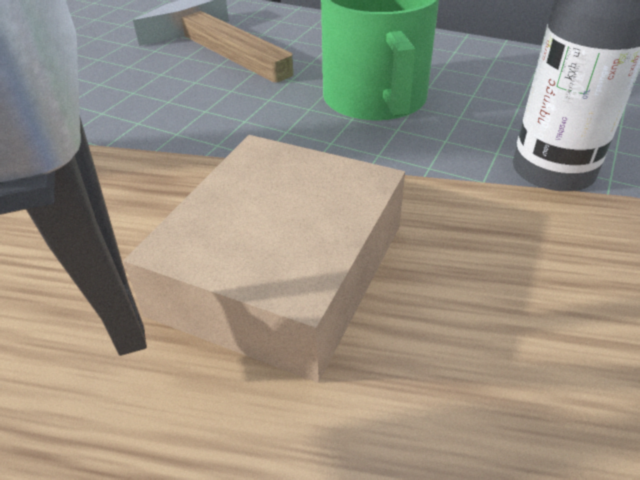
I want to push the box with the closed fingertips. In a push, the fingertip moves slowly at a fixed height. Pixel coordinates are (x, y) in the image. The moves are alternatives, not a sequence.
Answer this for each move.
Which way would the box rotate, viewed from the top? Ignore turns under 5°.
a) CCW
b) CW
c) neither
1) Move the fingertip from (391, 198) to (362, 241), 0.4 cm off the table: b
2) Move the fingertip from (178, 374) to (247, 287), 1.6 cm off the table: c
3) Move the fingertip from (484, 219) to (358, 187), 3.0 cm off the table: a
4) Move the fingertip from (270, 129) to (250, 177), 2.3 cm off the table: a
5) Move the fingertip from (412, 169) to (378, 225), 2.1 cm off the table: b
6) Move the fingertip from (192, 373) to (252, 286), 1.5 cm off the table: c
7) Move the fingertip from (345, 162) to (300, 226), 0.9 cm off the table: c
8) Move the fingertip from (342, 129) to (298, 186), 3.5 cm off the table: c
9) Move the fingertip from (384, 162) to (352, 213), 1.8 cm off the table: b
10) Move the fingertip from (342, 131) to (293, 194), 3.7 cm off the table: c
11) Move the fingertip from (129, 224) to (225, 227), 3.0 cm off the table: c
